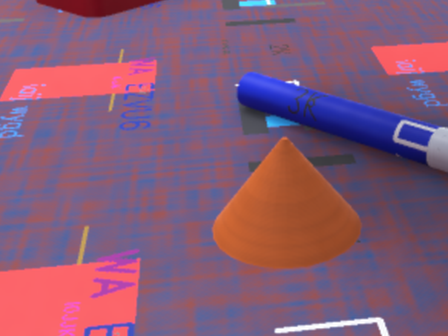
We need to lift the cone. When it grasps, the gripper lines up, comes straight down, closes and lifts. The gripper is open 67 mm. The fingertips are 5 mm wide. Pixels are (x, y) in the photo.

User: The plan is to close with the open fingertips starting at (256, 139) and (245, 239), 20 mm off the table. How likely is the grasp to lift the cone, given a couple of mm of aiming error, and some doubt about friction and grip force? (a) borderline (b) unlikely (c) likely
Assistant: b
